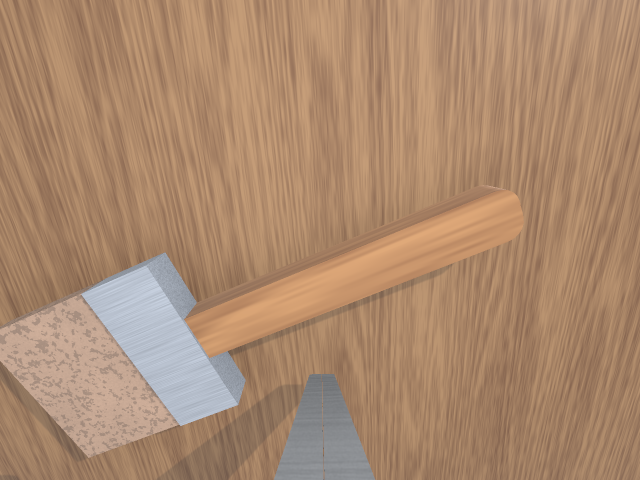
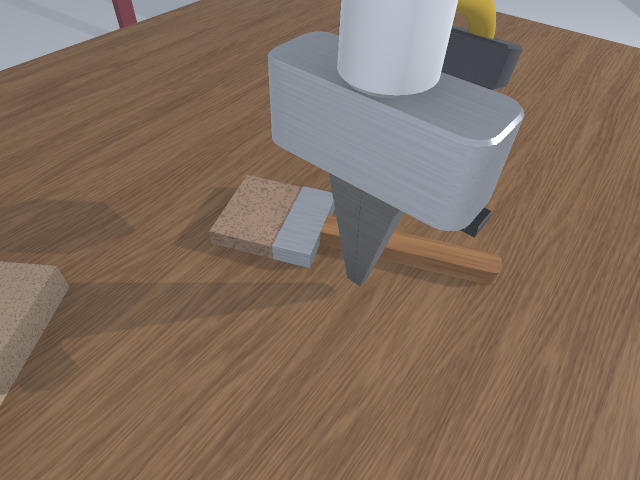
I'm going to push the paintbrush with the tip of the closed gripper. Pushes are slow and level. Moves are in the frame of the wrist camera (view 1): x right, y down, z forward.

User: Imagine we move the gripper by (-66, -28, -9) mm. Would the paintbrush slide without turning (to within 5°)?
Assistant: Yes
